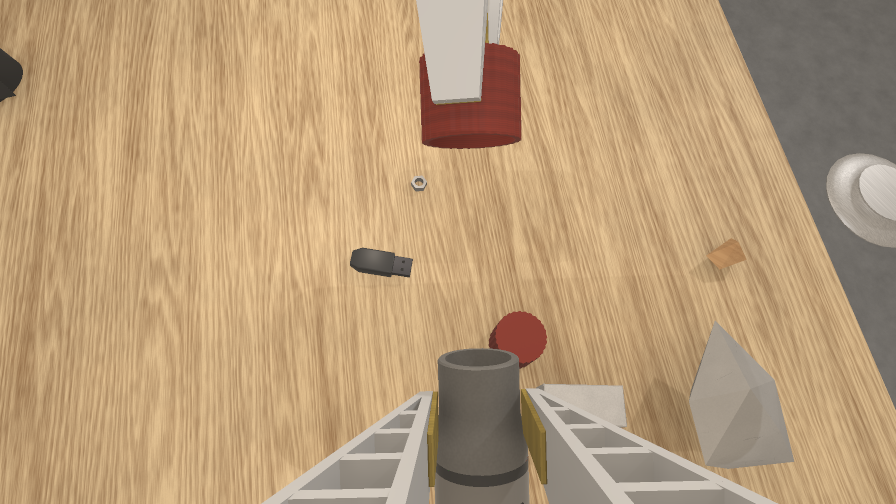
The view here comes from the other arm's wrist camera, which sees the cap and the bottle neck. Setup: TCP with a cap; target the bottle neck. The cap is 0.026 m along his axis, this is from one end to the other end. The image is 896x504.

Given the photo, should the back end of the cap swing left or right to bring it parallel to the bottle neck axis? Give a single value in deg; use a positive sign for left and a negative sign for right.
0

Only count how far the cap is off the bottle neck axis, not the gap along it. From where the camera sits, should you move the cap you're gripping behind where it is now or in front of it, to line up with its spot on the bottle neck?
In front

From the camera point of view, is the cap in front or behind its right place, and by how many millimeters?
Behind, 4.1 mm

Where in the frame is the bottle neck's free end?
(478, 357)

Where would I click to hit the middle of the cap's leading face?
(471, 141)

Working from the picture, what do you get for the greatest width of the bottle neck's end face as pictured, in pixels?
78

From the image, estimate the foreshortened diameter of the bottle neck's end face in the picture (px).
20

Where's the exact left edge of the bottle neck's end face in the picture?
(439, 358)

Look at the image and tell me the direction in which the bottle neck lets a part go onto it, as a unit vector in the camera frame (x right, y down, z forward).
[0.03, 1.00, 0.05]

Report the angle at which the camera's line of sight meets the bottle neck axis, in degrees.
76

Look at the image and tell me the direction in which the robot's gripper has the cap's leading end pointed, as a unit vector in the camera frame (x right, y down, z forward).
[0.03, 1.00, 0.06]

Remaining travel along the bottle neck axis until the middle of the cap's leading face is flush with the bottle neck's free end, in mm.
67.9 mm

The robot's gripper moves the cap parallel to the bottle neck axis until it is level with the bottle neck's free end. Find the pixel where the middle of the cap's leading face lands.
(477, 354)

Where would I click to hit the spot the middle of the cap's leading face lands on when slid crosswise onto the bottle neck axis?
(472, 139)
